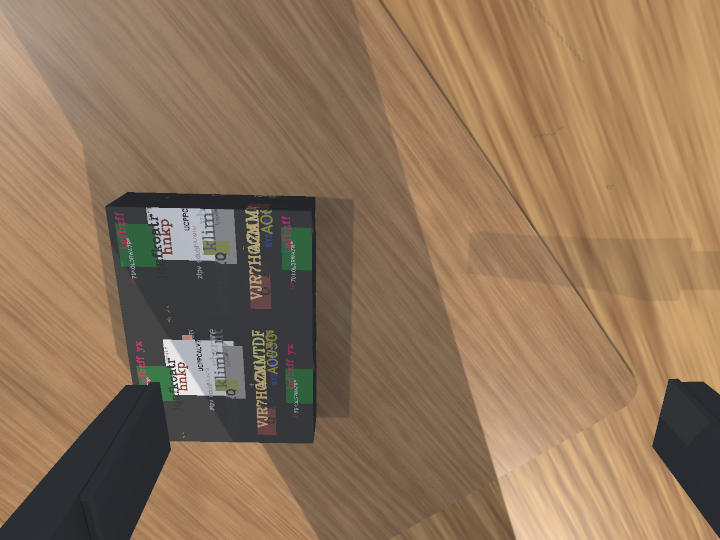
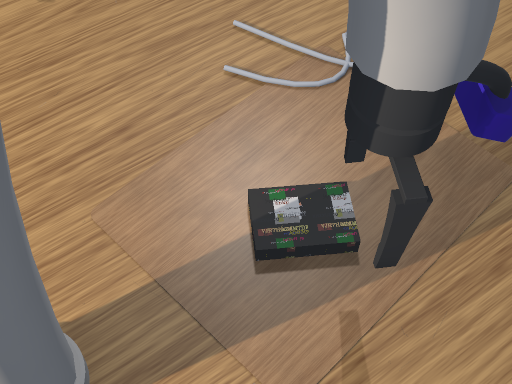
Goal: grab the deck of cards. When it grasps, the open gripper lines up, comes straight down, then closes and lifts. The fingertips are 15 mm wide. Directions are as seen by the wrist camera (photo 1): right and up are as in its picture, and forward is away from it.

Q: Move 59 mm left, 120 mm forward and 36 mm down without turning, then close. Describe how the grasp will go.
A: It's held firmly, and lifts cleanly.

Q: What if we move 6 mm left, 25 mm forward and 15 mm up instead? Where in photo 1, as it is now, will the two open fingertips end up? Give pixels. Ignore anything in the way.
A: [179, 321] and [574, 318]

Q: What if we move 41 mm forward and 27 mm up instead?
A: [221, 268] and [573, 266]

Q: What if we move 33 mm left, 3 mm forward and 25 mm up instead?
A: [0, 279] and [477, 277]

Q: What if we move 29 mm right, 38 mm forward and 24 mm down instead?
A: [332, 468] and [690, 466]
